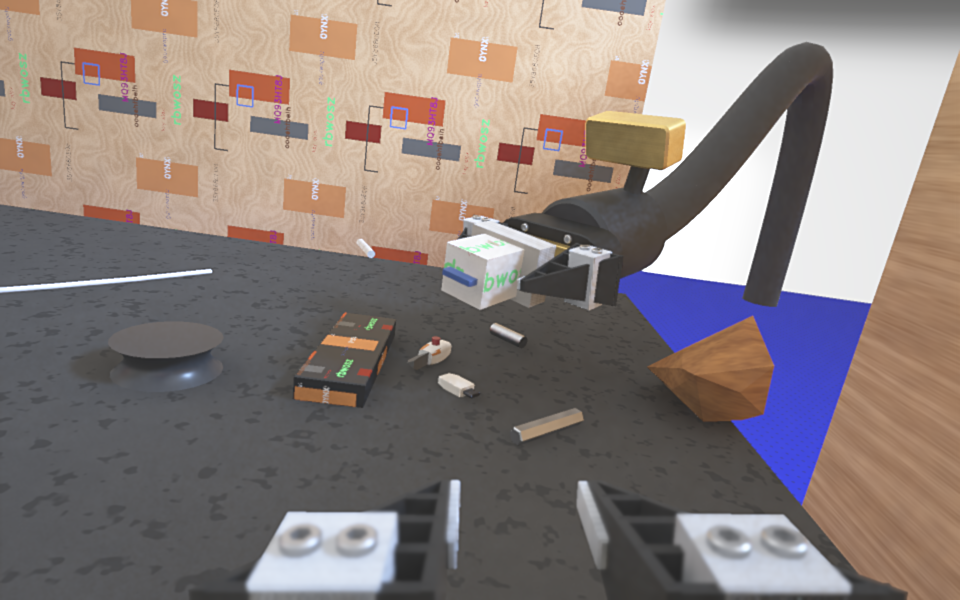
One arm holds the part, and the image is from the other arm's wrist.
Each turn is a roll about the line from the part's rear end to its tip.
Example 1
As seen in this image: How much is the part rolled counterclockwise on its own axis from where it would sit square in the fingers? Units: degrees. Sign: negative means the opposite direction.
-5.4
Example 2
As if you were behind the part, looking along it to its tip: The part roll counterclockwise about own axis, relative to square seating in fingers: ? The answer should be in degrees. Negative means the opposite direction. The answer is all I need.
5.4
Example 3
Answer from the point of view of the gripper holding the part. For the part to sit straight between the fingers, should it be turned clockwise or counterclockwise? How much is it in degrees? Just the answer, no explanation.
Clockwise, 5.4°
